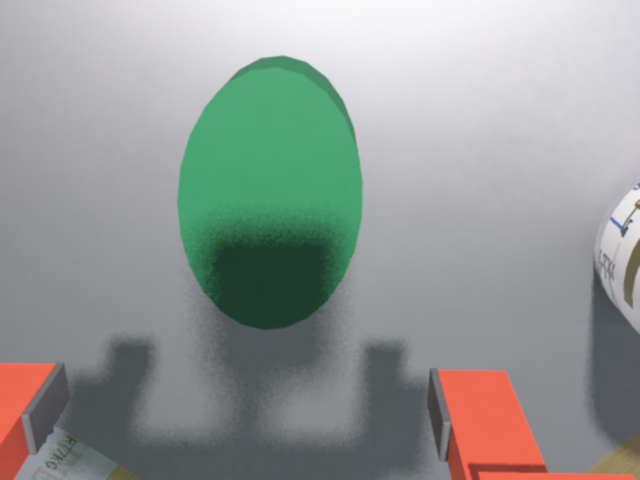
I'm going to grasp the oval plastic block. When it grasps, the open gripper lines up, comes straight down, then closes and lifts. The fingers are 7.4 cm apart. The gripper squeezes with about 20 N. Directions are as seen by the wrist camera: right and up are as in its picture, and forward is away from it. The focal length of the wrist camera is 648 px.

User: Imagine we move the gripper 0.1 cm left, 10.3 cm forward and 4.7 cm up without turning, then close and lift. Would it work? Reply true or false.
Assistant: true

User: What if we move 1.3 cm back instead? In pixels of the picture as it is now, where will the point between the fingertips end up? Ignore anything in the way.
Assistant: (239, 397)

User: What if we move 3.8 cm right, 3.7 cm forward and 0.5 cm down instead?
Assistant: (408, 369)

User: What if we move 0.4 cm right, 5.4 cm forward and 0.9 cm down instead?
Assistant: (281, 372)

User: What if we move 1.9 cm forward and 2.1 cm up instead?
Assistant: (256, 275)

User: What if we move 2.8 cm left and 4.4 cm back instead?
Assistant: (6, 454)

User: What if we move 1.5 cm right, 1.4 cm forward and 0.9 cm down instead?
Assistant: (321, 409)
